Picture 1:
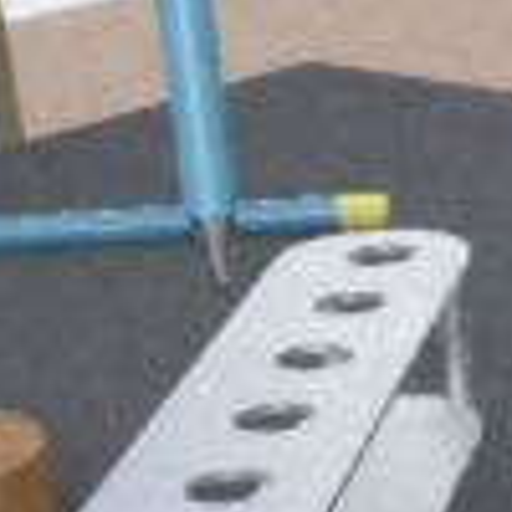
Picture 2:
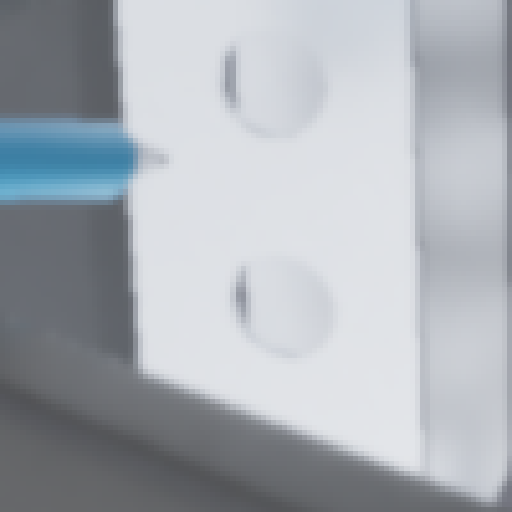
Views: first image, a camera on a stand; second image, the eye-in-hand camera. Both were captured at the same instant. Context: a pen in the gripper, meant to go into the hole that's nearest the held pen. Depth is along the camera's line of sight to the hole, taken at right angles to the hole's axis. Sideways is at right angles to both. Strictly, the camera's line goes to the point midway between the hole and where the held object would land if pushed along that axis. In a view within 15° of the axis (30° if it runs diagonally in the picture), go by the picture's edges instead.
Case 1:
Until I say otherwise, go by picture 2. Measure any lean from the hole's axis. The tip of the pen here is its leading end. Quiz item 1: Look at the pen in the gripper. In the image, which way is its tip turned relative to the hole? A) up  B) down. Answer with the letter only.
B

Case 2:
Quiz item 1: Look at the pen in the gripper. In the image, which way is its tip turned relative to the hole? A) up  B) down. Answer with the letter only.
B

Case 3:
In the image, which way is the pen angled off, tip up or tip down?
Tip down

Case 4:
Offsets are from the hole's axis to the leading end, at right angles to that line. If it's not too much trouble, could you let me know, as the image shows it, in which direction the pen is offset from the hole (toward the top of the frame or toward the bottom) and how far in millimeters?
Toward the bottom of the frame, 1 mm

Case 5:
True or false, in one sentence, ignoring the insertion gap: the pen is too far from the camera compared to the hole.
True, it is too far from the camera.

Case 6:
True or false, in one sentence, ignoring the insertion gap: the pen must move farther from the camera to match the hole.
False, it must not move farther from the camera.
